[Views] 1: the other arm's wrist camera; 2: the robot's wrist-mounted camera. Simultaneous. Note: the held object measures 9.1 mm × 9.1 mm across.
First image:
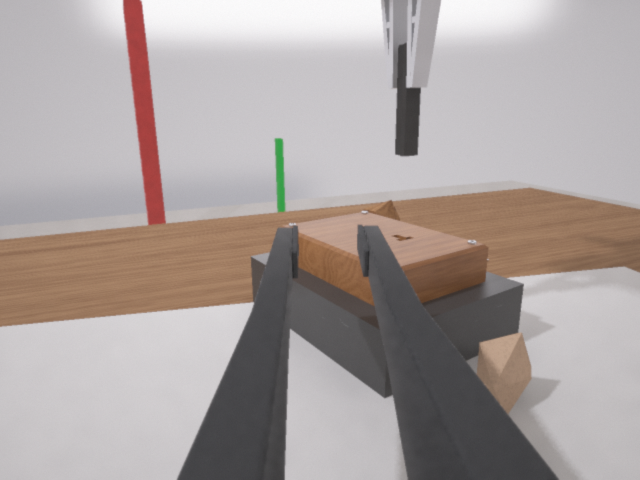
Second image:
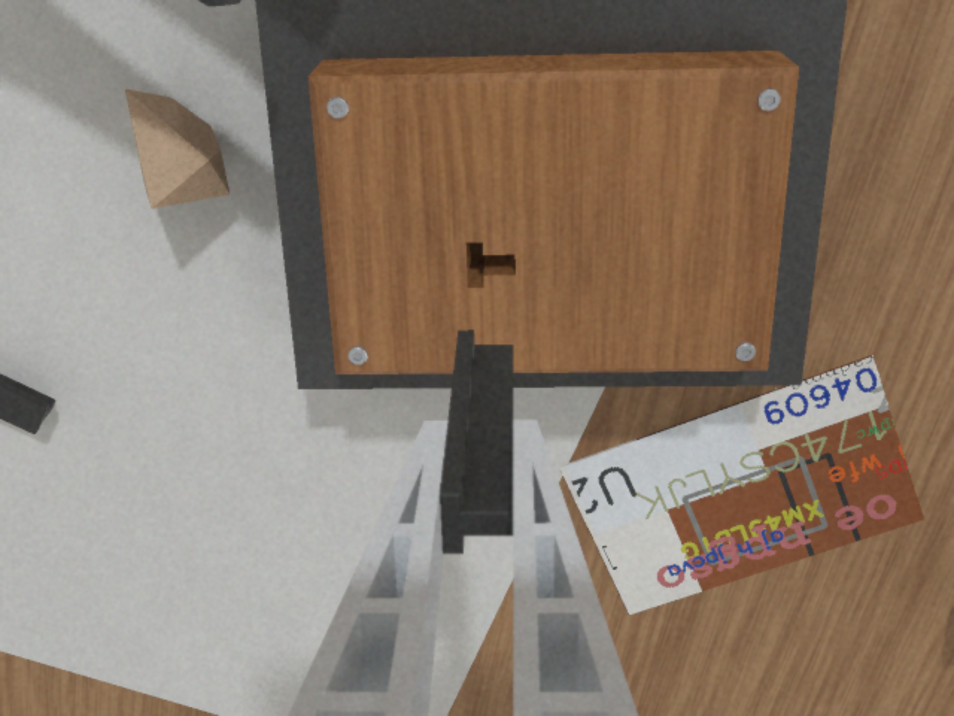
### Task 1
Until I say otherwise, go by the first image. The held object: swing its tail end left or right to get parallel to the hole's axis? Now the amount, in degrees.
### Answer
0°
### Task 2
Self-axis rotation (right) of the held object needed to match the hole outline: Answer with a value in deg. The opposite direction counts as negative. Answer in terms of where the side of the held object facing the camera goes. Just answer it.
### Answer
0
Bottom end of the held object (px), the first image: (404, 155)
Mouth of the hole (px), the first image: (400, 237)
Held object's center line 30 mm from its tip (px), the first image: (406, 89)
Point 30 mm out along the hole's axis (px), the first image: (402, 178)
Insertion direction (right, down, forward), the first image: [0.01, 0.96, 0.28]
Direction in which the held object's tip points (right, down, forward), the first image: [0.01, 0.96, 0.28]
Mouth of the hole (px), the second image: (491, 265)
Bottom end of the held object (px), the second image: (486, 353)
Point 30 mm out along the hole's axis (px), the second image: (487, 325)
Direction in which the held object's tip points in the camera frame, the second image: [0.03, -0.43, 0.90]
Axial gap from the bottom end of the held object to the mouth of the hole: 0.041 m
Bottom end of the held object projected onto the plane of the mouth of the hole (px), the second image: (490, 266)
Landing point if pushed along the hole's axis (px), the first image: (401, 237)
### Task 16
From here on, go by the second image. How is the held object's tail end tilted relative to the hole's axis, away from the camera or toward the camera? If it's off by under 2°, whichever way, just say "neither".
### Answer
neither
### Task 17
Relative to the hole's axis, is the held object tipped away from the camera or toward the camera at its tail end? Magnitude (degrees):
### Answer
0°
